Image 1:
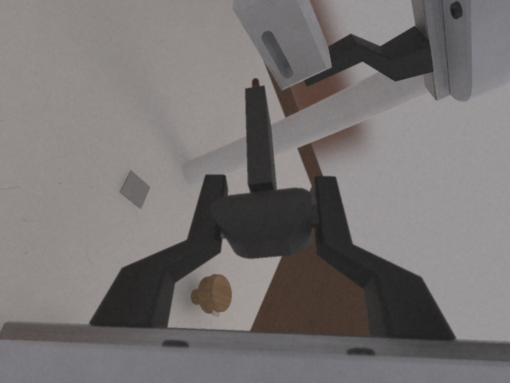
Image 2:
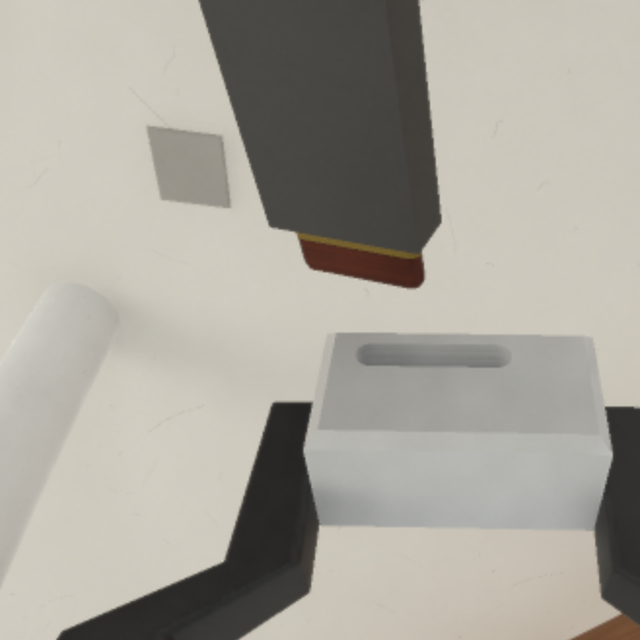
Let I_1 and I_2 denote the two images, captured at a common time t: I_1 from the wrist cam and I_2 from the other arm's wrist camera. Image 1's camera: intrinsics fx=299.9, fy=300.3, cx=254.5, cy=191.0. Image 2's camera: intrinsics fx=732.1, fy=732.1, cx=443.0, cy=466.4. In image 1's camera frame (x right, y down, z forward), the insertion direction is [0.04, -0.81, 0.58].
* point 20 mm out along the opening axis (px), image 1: (278, 91)
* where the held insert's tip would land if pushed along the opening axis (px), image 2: (366, 288)
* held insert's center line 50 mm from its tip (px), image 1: (265, 208)

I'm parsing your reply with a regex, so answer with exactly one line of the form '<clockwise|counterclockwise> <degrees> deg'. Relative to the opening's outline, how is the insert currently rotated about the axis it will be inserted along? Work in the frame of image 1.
clockwise 22 deg

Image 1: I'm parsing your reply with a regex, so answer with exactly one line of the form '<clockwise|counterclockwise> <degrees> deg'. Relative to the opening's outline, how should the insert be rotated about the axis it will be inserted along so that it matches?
counterclockwise 22 deg

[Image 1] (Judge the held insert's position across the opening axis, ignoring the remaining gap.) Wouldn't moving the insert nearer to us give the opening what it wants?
Yes

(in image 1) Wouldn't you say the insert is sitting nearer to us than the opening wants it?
No
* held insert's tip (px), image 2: (364, 273)
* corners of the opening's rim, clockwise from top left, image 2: (358, 342), (510, 344), (512, 367), (354, 365)
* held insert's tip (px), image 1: (258, 96)
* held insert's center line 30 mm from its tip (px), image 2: (313, 30)

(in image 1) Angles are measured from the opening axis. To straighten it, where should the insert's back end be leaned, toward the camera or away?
It should be leaned toward the camera.

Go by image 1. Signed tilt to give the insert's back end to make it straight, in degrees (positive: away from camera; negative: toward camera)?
-3°
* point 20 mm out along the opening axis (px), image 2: (431, 206)
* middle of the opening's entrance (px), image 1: (278, 56)

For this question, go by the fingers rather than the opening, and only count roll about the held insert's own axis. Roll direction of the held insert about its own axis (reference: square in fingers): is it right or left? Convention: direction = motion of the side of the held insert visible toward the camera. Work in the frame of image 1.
left
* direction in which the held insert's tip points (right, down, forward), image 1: [-0.04, -0.84, 0.54]
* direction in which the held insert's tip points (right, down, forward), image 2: [0.09, 0.62, 0.78]
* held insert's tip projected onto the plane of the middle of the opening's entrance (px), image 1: (258, 92)

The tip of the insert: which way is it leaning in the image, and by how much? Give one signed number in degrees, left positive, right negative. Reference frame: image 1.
5°
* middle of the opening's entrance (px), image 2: (433, 355)
